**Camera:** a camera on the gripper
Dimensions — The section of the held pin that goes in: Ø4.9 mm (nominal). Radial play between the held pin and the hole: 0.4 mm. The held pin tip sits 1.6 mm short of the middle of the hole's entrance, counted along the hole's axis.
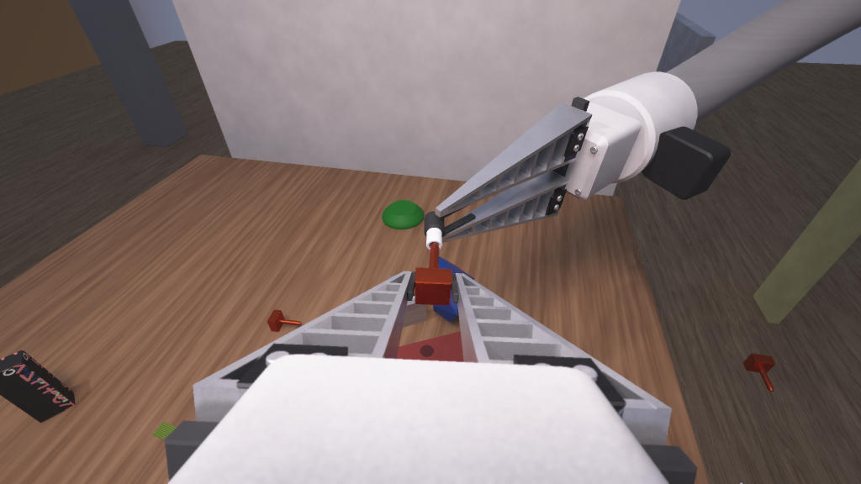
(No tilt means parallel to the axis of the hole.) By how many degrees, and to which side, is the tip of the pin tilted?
2° to the right
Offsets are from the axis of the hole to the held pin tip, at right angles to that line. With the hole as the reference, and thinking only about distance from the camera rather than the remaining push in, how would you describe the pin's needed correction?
Further from the camera
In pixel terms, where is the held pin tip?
[434, 244]
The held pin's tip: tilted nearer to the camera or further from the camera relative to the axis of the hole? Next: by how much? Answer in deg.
nearer, 1°
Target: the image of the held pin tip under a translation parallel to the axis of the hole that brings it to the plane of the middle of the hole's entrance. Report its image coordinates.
[434, 241]
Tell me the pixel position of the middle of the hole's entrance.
[434, 246]
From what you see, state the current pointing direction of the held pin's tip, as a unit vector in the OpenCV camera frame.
[0.04, -0.69, 0.72]
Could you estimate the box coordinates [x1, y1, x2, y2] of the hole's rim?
[429, 242, 439, 249]
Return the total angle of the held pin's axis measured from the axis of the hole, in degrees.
2°
